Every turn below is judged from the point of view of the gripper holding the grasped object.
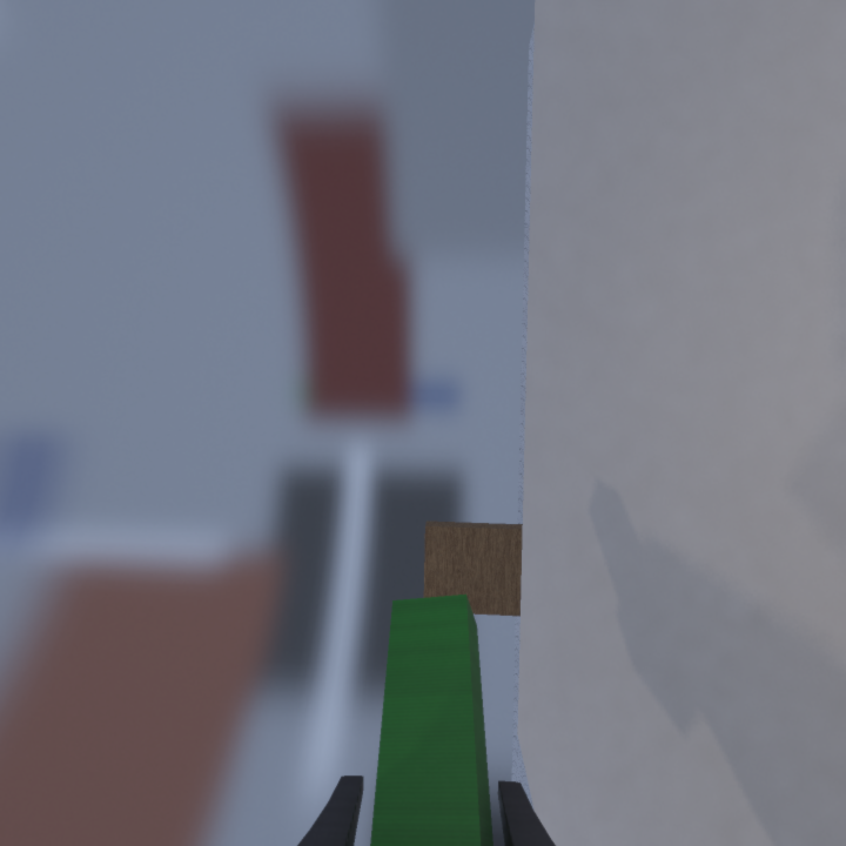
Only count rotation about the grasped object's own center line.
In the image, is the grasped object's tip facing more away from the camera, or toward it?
away
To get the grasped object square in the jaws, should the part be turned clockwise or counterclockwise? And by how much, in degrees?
13° clockwise
